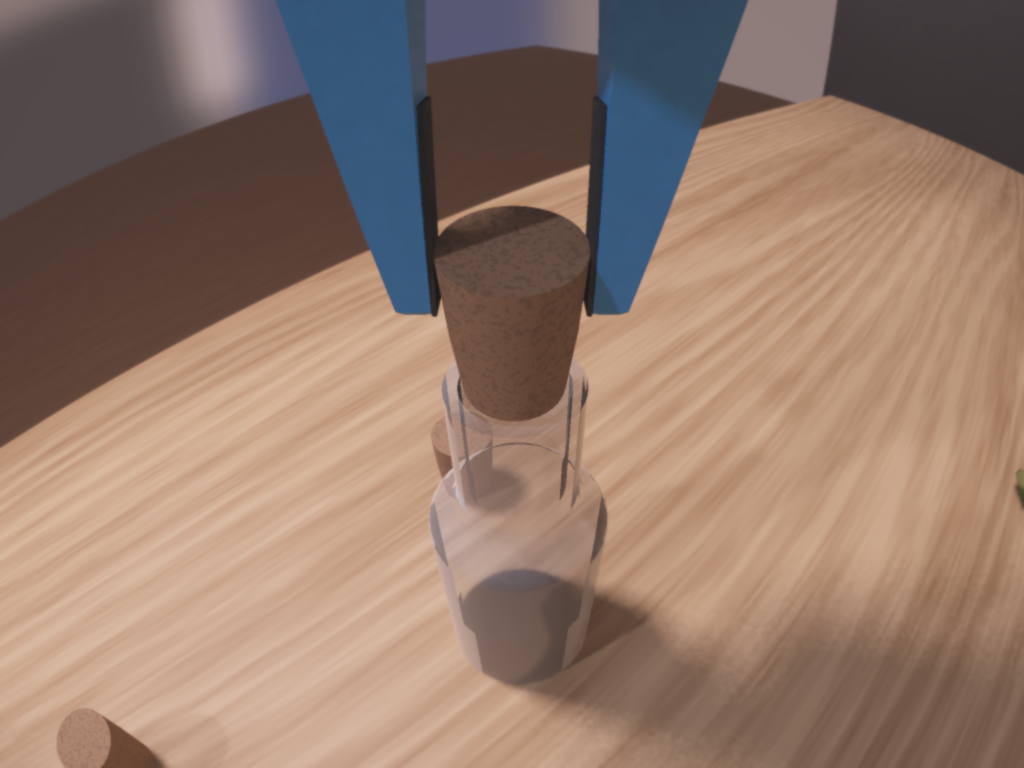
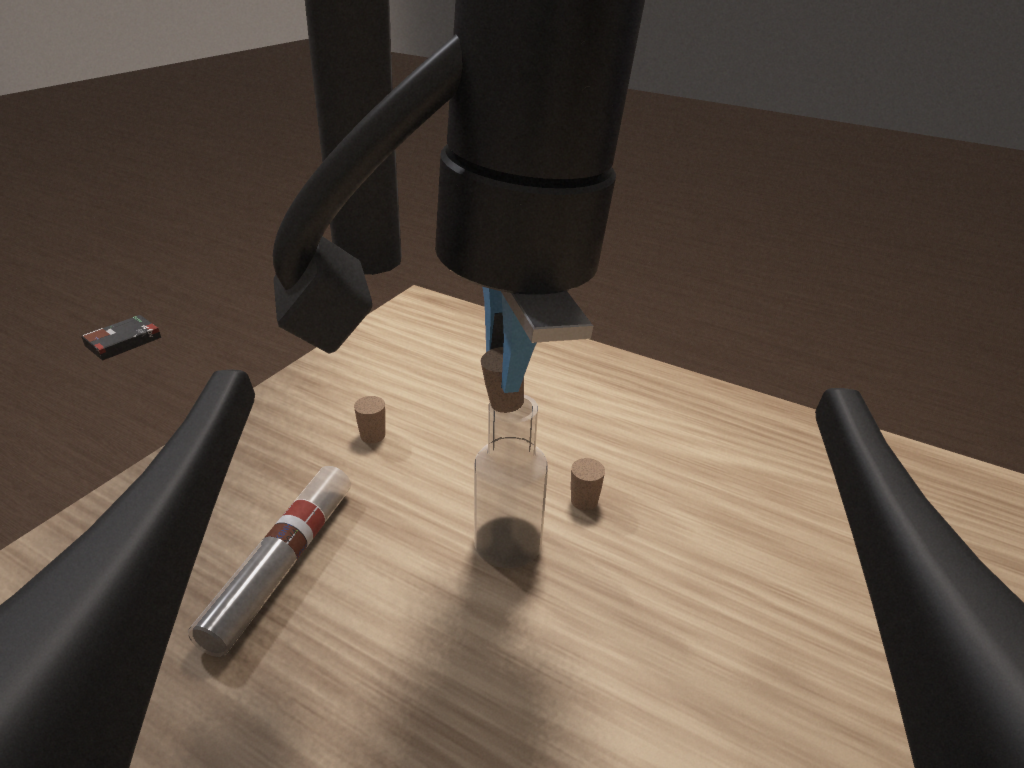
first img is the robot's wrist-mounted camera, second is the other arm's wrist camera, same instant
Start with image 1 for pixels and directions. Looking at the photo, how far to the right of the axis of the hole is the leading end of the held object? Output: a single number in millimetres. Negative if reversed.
0
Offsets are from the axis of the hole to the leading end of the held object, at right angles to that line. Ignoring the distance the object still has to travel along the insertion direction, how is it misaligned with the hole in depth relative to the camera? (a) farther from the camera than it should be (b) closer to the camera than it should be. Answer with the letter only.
b
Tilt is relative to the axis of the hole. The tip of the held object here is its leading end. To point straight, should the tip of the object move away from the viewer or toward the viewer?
toward
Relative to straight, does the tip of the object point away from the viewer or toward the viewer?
away
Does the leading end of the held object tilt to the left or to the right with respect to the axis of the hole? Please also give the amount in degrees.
0°
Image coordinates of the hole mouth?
(515, 384)
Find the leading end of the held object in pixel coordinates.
(514, 380)
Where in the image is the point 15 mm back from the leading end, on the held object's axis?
(512, 301)
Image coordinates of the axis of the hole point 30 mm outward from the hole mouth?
(510, 200)
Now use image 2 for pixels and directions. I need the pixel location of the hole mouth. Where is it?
(513, 407)
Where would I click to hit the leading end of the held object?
(507, 401)
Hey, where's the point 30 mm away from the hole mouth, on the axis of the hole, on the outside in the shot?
(515, 350)
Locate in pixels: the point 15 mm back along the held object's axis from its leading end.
(503, 375)
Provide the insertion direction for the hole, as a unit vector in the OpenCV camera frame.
[-0.04, 0.82, 0.57]
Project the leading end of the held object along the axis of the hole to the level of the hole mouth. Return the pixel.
(506, 408)
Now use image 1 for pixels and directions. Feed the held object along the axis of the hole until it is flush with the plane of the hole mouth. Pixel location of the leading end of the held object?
(514, 397)
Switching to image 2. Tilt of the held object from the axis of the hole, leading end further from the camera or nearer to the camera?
Further
